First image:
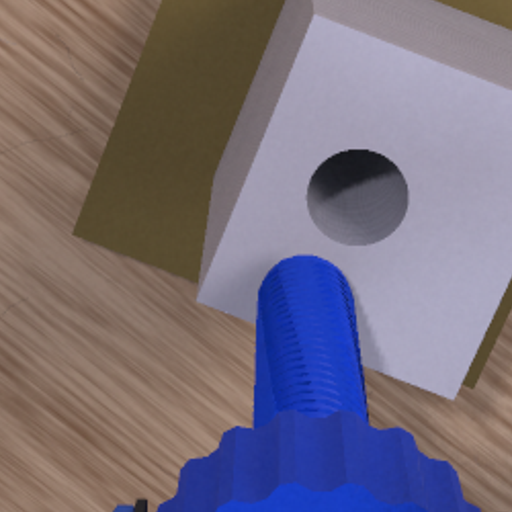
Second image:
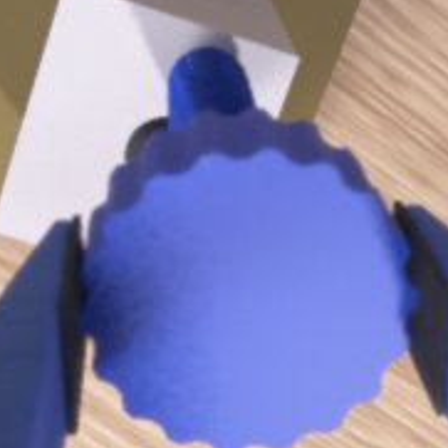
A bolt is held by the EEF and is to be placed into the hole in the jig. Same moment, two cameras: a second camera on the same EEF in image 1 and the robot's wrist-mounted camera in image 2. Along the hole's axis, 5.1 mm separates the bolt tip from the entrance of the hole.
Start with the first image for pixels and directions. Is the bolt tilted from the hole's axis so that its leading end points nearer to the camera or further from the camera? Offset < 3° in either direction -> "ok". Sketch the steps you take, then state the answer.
Leading end at [305, 297]
50 mm back along its center line: [312, 440]
If it were straight, that would be at [312, 440]
The difference has a component of 0.0 px further from the camera
At about 6.95 px/mm, that's 0.0 / 6.95 = 0.0 mm
Its tail end leans asin(0.0 / 50) = 0° that way
Answer: ok
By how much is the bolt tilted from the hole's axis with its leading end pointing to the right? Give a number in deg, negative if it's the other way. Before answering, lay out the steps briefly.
Leading end at [305, 297]
50 mm back along its center line: [312, 440]
If it were straight, that would be at [312, 440]
The difference has a component of 0.0 px to the left
At about 7.57 px/mm, that's 0.0 / 7.57 = 0.0 mm
Its tail end leans asin(0.0 / 50) = 0° that way
Answer: 0
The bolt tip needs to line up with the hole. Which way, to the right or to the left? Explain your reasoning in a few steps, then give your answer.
Leading end at [305, 297], hole at [357, 197]
Gap along the axis ≈ 5.1 mm
Pushed straight in, it lands at [304, 286]
Its miss has a component of 62.1 px to the left
Scale that way ≈ 5.98 px/mm
Offset = 62.1 / 5.98 = 10.4 mm
Answer: Right
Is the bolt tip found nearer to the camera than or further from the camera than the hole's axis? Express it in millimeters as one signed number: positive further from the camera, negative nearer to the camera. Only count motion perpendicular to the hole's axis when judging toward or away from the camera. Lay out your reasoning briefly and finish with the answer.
The first image: leading end at [305, 297], hole at [357, 197]
The second image: leading end at [207, 84], hole at [166, 156]
Let g be the gap along the axis, d the offset away from the first image's camera, and s the offset to the right in the first image
s ≈ -10.4 mm
In the first image it looks 14.9 mm out along the axis: 0.31 g + 0.95 d + 0.06 s = 14.9
In the second image it looks -13.4 mm out along the axis: 0.33 g - 0.94 d + 0.12 s = -13.4
Solving: g = 5.0 mm, d = 14.7 mm
Answer: 14.7
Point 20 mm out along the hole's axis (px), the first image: [364, 238]
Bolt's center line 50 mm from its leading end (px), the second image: [223, 173]
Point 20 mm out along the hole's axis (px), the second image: [167, 192]
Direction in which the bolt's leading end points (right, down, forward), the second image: [-0.05, -0.36, 0.93]
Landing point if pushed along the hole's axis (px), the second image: [206, 78]
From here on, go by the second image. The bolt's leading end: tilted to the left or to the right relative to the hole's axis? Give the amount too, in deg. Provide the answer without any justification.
0°
